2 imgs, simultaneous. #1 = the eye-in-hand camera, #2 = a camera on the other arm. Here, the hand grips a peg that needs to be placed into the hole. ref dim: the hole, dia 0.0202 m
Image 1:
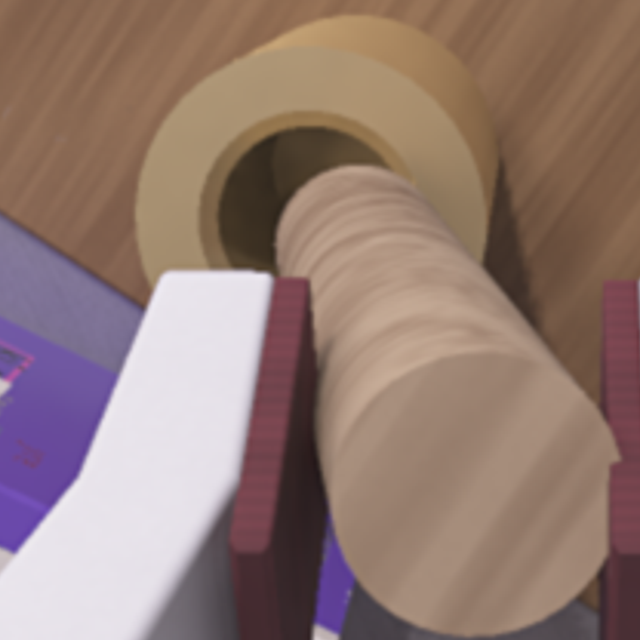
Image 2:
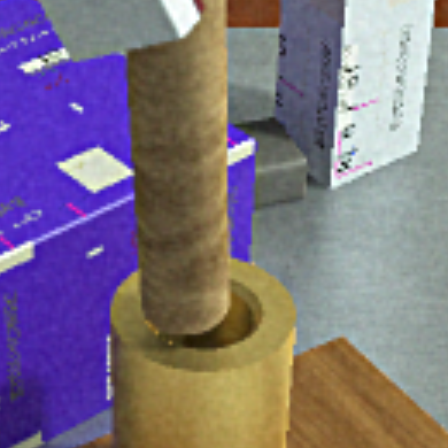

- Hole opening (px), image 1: (311,223)
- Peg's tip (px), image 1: (359,248)
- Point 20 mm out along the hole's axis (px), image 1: (288,255)
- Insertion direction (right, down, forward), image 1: [0.00, -0.24, 0.97]
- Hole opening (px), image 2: (203,310)
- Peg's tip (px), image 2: (185,302)
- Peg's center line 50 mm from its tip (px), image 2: (177,105)
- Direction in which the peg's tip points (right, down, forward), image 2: [0.00, 0.72, 0.70]
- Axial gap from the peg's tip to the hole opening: 5.7 mm
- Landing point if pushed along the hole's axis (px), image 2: (184,324)
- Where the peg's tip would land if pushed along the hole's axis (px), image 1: (364,240)
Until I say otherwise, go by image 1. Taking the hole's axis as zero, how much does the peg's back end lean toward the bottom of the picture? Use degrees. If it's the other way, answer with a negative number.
-1
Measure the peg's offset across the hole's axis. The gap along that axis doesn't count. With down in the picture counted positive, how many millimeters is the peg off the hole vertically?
1.7 mm
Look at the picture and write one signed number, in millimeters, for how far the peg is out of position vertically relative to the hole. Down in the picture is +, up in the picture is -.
+1.7 mm
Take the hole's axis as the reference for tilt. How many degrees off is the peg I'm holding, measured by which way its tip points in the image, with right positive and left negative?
-9°
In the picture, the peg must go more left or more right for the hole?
More left
